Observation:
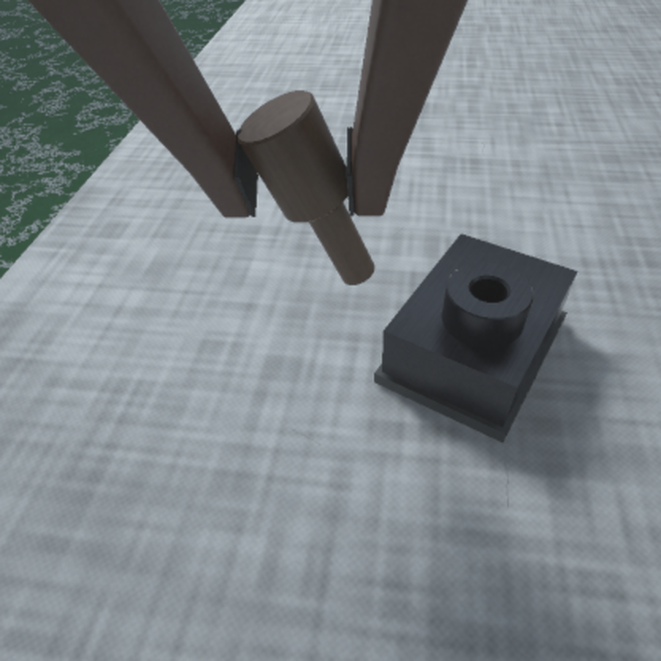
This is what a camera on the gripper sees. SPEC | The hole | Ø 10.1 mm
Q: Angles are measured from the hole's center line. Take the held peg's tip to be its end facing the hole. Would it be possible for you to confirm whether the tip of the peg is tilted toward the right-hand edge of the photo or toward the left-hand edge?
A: It is tilted toward the right-hand edge.
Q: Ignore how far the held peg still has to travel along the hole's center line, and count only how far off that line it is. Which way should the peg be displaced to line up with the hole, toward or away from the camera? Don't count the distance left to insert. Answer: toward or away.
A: away
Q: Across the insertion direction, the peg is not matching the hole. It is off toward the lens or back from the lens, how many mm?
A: Toward the lens, 12.9 mm.
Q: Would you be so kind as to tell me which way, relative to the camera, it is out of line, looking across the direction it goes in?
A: Toward the camera
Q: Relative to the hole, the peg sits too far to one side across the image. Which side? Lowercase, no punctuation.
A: left
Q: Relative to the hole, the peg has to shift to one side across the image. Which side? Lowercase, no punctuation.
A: right
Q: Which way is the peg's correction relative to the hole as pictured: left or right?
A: Right
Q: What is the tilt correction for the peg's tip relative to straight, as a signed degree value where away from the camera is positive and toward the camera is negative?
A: -6°
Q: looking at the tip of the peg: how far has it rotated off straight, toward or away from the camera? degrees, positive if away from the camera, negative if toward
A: +6°
